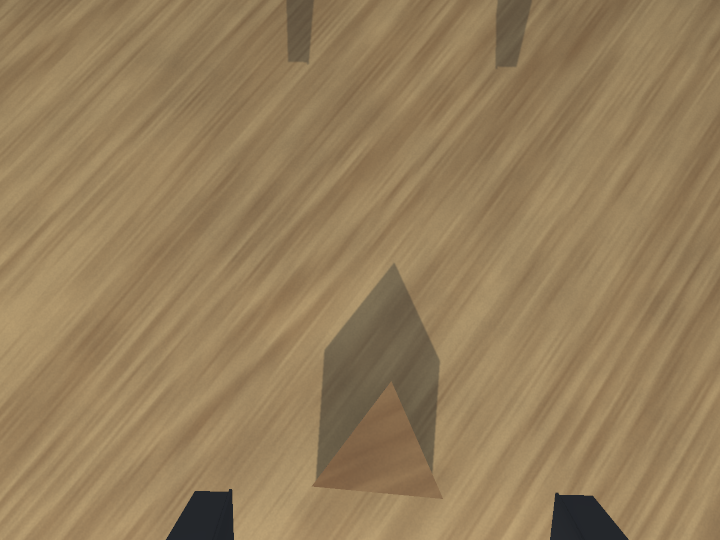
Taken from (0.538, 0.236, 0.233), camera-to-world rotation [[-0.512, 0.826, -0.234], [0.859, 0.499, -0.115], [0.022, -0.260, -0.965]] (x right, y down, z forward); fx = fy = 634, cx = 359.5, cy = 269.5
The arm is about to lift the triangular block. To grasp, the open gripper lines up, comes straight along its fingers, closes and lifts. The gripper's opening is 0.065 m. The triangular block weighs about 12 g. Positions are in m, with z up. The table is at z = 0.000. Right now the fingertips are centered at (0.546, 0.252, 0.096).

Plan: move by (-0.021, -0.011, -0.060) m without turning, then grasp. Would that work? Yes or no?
No
